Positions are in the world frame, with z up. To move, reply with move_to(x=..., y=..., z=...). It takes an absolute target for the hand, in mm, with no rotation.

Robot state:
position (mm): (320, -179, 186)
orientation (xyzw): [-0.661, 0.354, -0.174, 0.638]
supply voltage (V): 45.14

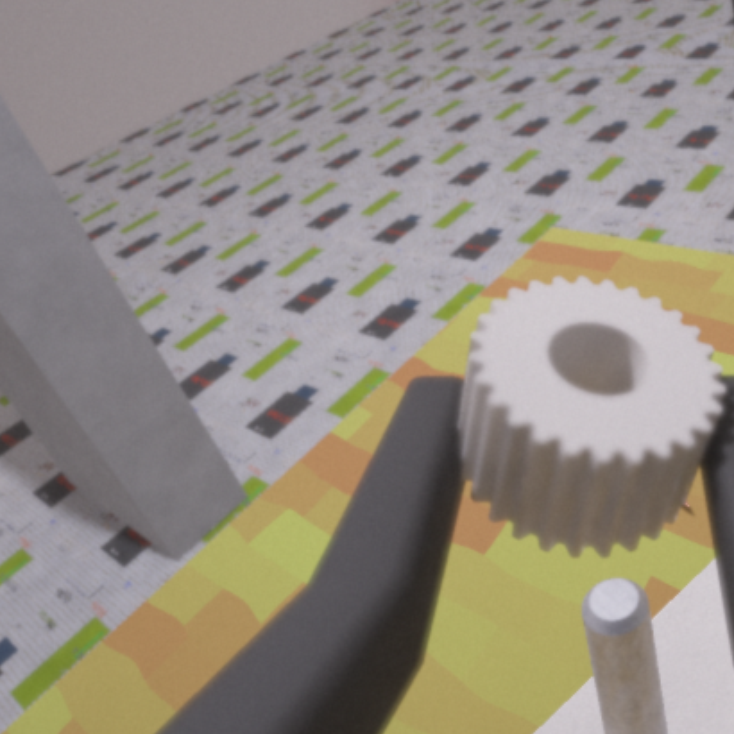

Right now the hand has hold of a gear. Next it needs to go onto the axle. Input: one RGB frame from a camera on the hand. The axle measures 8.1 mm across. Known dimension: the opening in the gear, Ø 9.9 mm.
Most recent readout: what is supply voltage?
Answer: 45.14 V
